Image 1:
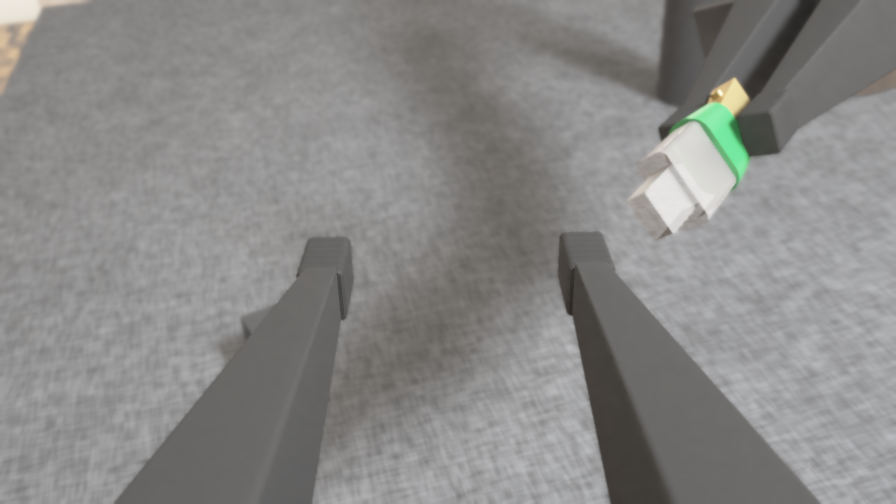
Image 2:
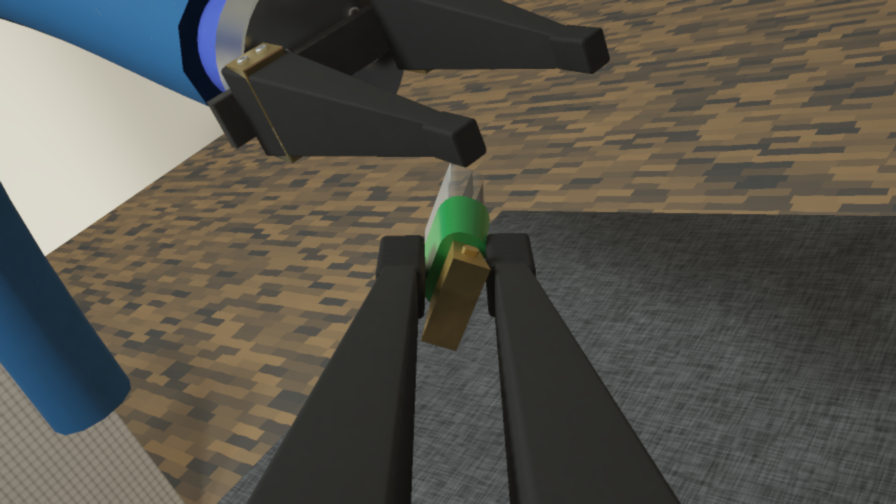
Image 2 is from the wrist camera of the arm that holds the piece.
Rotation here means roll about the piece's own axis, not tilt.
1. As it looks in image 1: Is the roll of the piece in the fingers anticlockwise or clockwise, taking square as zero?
Anticlockwise

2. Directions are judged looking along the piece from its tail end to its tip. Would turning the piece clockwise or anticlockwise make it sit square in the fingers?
Anticlockwise

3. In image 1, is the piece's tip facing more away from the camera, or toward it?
Toward

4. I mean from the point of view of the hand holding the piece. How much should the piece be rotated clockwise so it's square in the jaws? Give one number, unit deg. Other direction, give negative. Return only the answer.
-20

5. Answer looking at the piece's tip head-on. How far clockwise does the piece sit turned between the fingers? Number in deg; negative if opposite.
-20
